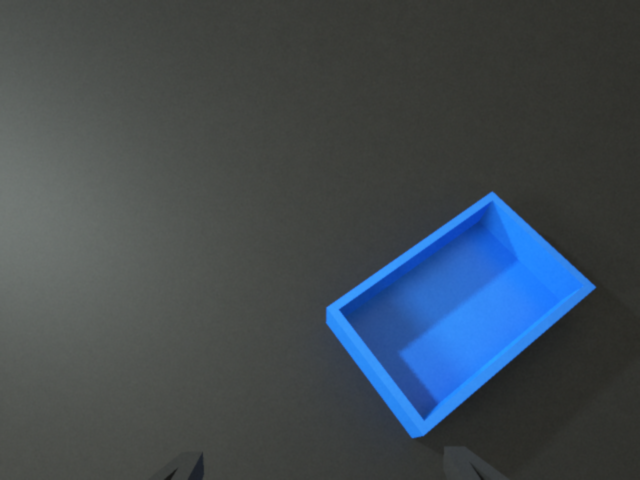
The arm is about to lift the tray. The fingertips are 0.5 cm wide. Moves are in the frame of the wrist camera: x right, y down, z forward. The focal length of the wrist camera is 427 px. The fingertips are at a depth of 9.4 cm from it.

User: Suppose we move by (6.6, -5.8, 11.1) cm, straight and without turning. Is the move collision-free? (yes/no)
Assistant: yes
